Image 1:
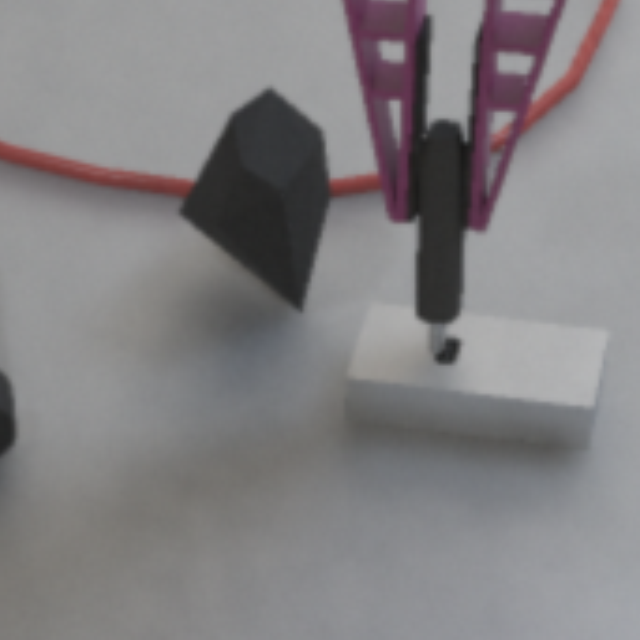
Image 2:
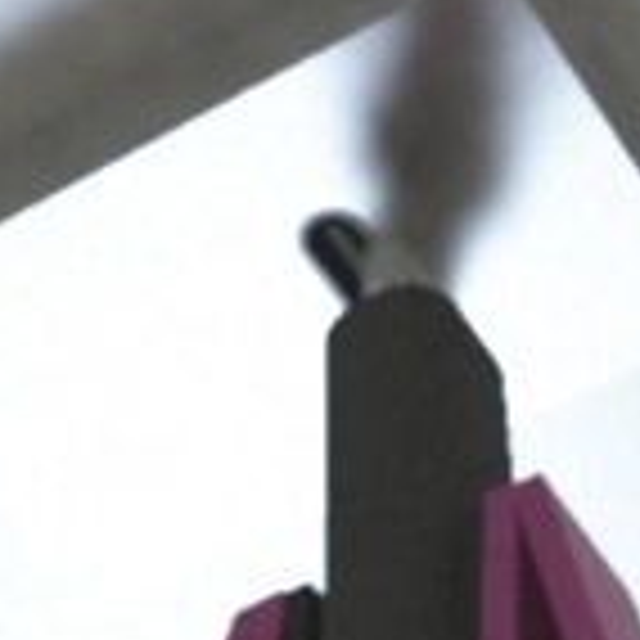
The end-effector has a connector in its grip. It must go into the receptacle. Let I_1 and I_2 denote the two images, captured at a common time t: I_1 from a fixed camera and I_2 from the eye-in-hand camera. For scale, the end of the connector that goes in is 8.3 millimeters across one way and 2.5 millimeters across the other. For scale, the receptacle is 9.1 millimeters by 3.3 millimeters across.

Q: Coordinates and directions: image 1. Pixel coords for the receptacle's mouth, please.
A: (447, 350)

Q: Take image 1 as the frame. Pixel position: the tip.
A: (437, 342)

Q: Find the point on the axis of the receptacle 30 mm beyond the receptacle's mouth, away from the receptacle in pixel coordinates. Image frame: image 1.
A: (457, 209)

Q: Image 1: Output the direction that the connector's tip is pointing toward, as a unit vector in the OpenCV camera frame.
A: [0.05, 0.82, 0.56]

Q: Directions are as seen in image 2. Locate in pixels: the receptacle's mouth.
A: (361, 276)

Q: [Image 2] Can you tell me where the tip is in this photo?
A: (411, 287)

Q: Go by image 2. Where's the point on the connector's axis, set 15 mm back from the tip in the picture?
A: (418, 449)

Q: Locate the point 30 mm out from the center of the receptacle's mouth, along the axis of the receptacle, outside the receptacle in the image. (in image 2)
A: (348, 633)

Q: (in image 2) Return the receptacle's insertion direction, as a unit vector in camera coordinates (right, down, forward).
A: [0.01, -0.68, 0.74]

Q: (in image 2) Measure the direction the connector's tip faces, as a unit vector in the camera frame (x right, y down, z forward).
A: [-0.02, -0.67, 0.74]

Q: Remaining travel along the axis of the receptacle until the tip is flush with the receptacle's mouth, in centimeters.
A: 0.02 cm

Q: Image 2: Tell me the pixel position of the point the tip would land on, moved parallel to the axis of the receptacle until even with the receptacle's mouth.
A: (411, 285)

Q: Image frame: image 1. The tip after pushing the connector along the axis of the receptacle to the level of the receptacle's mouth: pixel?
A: (437, 343)

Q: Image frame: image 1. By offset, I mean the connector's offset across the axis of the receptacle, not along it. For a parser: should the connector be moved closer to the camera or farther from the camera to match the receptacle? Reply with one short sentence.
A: It should be moved closer to the camera.

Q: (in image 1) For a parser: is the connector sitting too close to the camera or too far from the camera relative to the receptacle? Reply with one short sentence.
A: It is too far from the camera.

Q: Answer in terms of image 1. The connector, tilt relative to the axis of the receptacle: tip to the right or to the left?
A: right

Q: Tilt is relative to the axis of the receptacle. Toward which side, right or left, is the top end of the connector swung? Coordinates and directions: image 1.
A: left

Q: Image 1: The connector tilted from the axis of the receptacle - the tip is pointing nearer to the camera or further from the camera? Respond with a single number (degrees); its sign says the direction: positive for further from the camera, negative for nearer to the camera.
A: 0
